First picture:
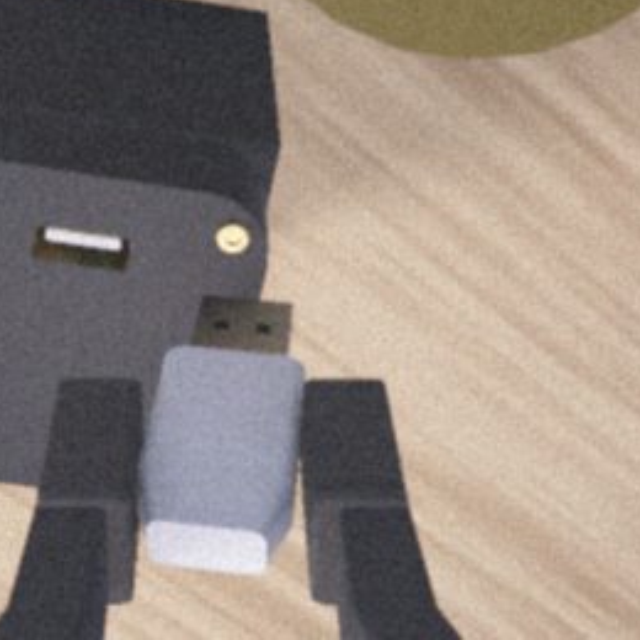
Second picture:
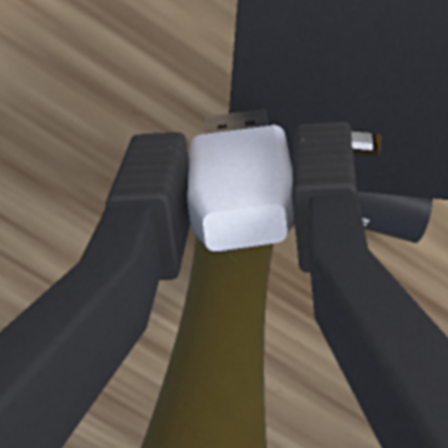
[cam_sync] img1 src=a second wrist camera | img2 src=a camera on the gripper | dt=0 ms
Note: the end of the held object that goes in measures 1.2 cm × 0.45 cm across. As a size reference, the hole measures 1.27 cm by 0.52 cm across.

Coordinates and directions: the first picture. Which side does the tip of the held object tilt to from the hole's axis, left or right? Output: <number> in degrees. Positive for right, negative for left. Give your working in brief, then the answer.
Tip at (247, 310)
30 mm back along its center line: (214, 496)
If it were straight, that would be at (253, 481)
The difference has a component of 36.5 px left
At about 9.27 px/mm, that's 36.5 / 9.27 = 3.9 mm
Its tail end leans asin(3.9 / 30) = 7° that way, so its tip points right
So: 7

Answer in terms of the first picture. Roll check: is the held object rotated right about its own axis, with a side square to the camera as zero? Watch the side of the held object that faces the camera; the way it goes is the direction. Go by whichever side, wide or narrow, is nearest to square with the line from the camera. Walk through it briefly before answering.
Across its tip, its midline runs from (202, 306) to (293, 314)
Square to the camera, that would run from (202, 301) to (292, 319)
So it's rolled about 7° left
So: no

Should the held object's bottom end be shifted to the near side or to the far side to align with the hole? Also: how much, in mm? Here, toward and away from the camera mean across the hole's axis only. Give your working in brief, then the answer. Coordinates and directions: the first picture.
The first picture: tip at (247, 310), hole at (81, 248)
The second picture: tip at (236, 122), hole at (349, 142)
Let g be the gap along the axis, d the offset away from the first picture's camera, and s the offset to the right in the first picture
s ≈ 22.3 mm
In the first picture it looks 3.9 mm out along the axis: 0.56 g + 0.82 d - 0.11 s = 3.9
In the second picture it looks -5.2 mm out along the axis: 0.53 g - 0.84 d - 0.08 s = -5.2
Solving: g = 2.8 mm, d = 5.8 mm
So: 5.8 mm to the near side

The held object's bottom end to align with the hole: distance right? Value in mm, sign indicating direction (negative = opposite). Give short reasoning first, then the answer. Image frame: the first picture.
Tip at (247, 310), hole at (81, 248)
Gap along the axis ≈ 2.8 mm
Pushed straight in, it lands at (247, 297)
Its miss has a component of 169.2 px right
Scale that way ≈ 7.58 px/mm
Offset = 169.2 / 7.58 = 22.3 mm
So: -22.3

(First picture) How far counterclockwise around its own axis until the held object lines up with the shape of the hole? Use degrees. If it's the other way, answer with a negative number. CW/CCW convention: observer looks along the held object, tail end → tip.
-10

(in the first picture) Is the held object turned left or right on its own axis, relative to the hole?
left

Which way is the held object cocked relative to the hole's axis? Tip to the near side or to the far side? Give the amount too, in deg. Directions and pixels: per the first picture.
6 degrees to the near side

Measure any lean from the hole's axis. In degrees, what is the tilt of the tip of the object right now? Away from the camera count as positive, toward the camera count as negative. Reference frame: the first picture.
-6°
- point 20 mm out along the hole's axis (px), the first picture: (61, 346)
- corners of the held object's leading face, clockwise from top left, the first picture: (202, 293), (293, 301), (293, 327), (202, 319)
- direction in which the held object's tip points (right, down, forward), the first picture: [0.14, -0.47, 0.87]
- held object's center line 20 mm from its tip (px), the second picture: (240, 173)
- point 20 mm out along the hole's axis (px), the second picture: (354, 204)
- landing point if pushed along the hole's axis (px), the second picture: (237, 115)
